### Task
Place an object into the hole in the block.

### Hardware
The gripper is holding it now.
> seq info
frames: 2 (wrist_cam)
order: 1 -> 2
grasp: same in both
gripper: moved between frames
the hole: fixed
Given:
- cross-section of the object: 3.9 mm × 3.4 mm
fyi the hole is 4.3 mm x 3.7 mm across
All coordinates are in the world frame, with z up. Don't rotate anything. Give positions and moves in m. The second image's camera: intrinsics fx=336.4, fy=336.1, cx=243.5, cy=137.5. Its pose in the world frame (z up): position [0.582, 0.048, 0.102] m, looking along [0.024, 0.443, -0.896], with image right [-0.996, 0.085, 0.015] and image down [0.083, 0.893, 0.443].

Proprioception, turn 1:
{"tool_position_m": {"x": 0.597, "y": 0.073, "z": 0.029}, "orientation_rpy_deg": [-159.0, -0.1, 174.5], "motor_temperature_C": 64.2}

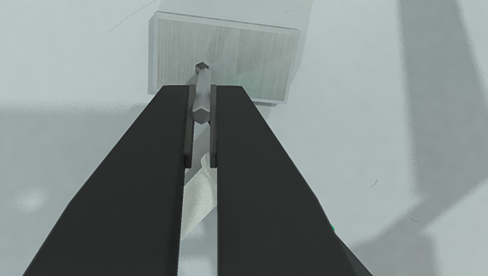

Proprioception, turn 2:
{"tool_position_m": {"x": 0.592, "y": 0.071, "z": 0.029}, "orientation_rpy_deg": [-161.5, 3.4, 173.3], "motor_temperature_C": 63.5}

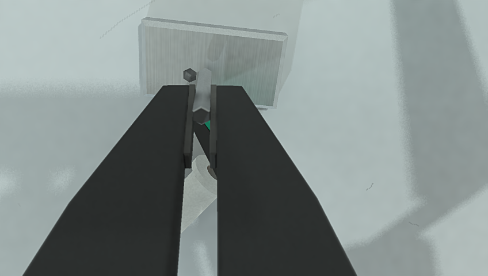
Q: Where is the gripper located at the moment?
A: {"x": 0.592, "y": 0.071, "z": 0.029}

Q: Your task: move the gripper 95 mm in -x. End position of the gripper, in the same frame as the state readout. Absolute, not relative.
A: {"x": 0.497, "y": 0.071, "z": 0.029}

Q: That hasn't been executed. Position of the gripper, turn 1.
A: {"x": 0.597, "y": 0.073, "z": 0.029}
